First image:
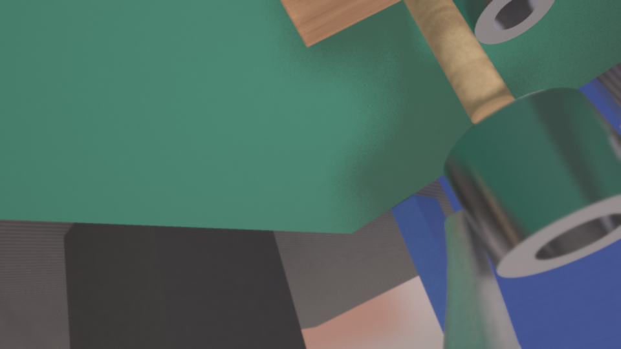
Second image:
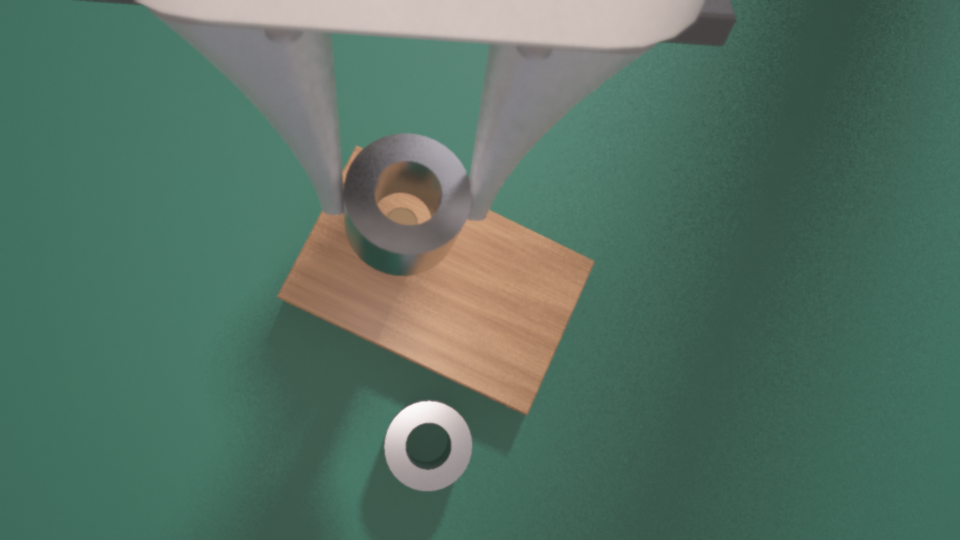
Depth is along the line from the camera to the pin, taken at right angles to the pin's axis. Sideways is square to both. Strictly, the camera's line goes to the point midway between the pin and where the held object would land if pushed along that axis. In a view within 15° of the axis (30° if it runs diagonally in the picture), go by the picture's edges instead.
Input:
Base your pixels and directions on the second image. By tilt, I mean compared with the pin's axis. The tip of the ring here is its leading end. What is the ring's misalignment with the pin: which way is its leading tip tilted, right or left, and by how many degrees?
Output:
Left, 4.0 degrees
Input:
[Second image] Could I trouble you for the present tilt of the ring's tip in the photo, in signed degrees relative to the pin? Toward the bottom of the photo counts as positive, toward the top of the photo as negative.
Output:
+5.7°
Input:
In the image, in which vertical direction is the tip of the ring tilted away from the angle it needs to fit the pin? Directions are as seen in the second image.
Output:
Down
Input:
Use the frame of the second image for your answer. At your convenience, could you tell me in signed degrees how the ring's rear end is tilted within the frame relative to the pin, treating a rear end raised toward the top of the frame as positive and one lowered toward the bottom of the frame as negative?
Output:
+5.7°
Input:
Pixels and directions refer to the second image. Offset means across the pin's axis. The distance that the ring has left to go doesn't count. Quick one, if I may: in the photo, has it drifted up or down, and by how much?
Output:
Down, 0.9 mm
